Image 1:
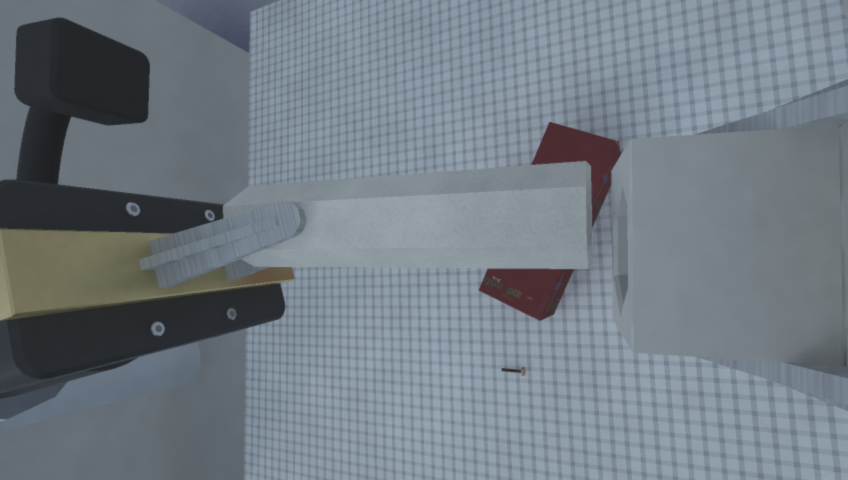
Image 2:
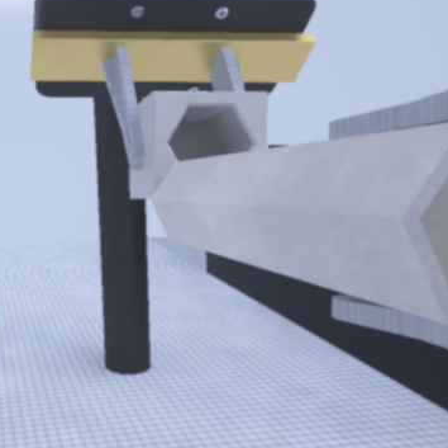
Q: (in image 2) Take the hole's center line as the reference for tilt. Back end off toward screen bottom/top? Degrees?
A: Toward screen bottom, 3°
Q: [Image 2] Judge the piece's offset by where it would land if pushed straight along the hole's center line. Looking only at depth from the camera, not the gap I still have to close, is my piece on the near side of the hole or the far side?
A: It's on the near side.
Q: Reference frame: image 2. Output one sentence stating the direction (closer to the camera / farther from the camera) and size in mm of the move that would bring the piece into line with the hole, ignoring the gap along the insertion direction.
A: Move it 12.6 mm farther from the camera.
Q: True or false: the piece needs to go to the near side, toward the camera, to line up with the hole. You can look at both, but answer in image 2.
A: False
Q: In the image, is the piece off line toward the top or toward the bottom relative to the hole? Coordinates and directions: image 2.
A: Toward the bottom
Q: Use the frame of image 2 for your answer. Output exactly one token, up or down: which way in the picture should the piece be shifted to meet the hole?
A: up
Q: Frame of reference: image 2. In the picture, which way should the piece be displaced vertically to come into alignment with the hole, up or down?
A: Up
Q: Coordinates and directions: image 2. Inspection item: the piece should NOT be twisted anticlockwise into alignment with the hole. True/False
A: False
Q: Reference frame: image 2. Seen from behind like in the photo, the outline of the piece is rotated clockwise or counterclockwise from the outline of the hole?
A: clockwise
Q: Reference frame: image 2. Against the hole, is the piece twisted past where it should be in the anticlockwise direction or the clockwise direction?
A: clockwise
